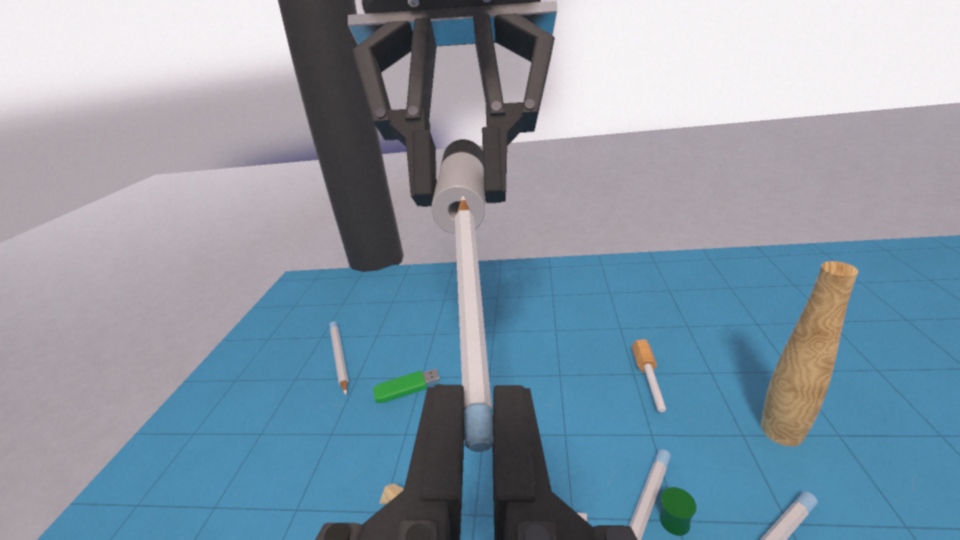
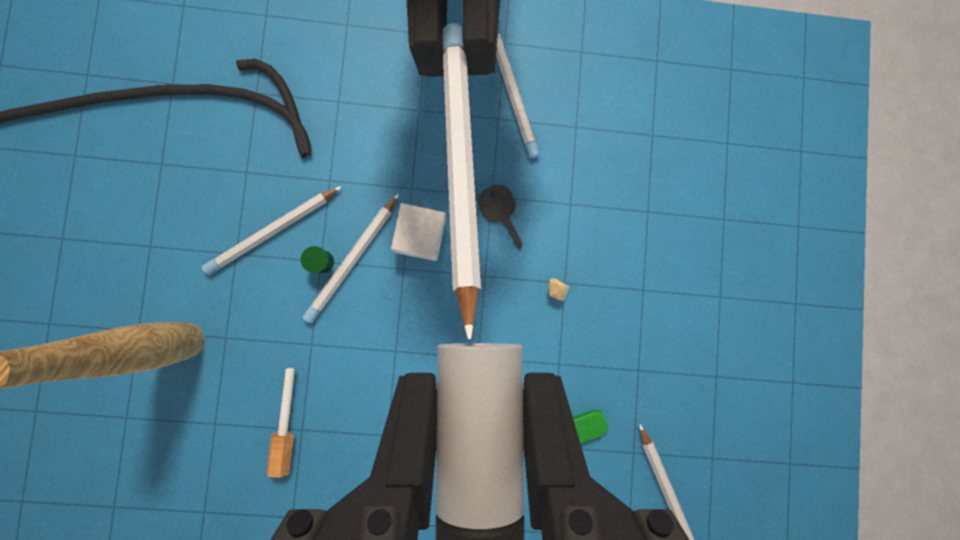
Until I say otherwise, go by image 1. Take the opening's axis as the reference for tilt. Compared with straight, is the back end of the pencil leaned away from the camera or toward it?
Away from the camera
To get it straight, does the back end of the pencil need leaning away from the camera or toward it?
Toward the camera
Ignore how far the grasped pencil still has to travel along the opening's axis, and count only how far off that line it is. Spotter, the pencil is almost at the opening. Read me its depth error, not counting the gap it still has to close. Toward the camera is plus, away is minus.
+7.9 mm
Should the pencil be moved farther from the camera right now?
Yes
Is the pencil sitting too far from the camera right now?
No
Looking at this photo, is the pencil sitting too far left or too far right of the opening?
It's sitting too far right.
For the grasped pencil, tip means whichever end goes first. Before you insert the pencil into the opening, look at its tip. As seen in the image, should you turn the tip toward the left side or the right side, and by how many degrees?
The right side, 5.5 degrees
